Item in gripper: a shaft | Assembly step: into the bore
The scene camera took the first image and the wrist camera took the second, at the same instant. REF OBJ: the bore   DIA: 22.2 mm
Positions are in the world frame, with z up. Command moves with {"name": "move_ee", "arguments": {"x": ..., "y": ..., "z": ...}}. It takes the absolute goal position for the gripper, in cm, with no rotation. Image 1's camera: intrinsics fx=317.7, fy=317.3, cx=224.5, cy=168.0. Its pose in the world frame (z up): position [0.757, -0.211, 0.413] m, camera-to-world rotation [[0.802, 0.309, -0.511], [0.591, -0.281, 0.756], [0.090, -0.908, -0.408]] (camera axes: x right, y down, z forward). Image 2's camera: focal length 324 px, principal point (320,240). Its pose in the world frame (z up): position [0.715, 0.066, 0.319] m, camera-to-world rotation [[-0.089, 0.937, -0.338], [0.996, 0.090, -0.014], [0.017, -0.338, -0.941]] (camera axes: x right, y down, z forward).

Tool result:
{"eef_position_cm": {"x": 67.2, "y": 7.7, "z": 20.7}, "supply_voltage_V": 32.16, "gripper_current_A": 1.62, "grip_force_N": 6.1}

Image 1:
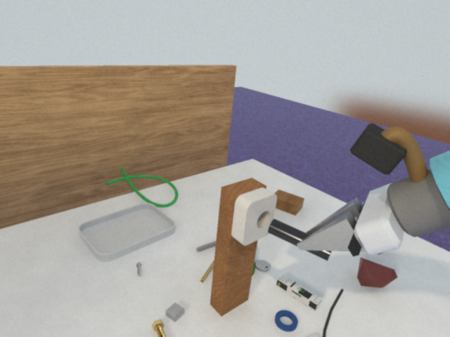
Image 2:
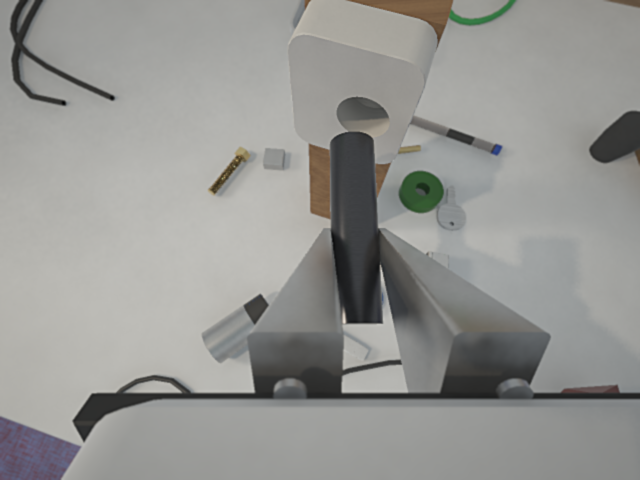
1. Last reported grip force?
6.1 N

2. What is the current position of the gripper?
{"x": 67.2, "y": 7.7, "z": 20.7}

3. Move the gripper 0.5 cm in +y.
{"name": "move_ee", "arguments": {"x": 67.2, "y": 8.2, "z": 20.7}}

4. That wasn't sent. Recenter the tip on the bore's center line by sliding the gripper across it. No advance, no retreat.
{"name": "move_ee", "arguments": {"x": 67.2, "y": 7.8, "z": 20.8}}
